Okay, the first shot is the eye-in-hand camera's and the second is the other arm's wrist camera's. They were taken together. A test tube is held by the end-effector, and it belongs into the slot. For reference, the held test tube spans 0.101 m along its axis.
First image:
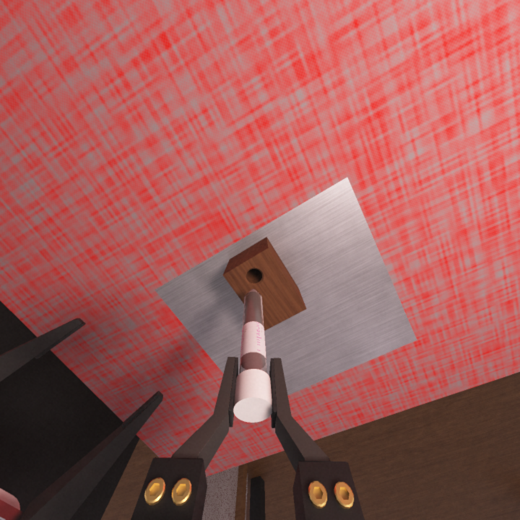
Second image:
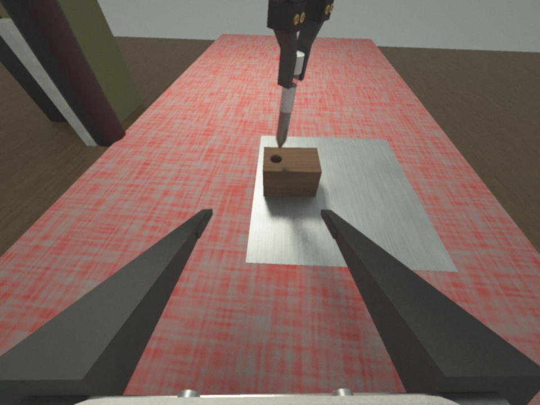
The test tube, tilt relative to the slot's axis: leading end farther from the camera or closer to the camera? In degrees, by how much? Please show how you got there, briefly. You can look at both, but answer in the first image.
If it were straight, the test tube would be seen about 27° from end-on
It's seen about 31° from end-on
Its rear end leans 31 - 27 = 4° farther from the camera, so its leading end points closer to the camera
So: 4° closer

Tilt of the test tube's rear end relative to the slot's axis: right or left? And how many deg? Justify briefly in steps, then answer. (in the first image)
Leading end at (253, 290)
50 mm back along its center line: (253, 330)
If it were straight, that would be at (250, 325)
The difference has a component of 2.7 px right
At about 1.51 px/mm, that's 2.7 / 1.51 = 1.8 mm
Its rear end leans asin(1.8 / 50) = 2° that way, so its leading end points left
So: 2° right

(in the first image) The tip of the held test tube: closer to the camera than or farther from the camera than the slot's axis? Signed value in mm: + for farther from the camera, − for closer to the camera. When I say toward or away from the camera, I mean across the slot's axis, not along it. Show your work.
The first image: leading end at (253, 290), slot at (254, 276)
The second image: leading end at (279, 147), slot at (276, 158)
Let g be the gap along the axis, d the offset away from the first image's camera, and s the offset to the right in the first image
s ≈ -0.2 mm
In the first image it looks 12.2 mm out along the axis: 0.39 g + 0.92 d = 12.2
In the second image it looks 13.5 mm out along the axis: 0.78 g - 0.35 d + 0.51 s = 13.5
Solving: g = 19.7 mm, d = 4.9 mm
So: 4.9
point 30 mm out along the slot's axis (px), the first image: (253, 290)
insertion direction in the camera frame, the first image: [0.00, -0.32, 0.95]
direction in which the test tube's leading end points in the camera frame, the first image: [-0.03, -0.40, 0.92]
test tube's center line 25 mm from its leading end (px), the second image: (282, 130)
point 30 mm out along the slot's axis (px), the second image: (276, 139)
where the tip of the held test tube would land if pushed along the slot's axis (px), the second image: (279, 160)
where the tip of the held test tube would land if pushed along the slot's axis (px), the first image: (253, 281)
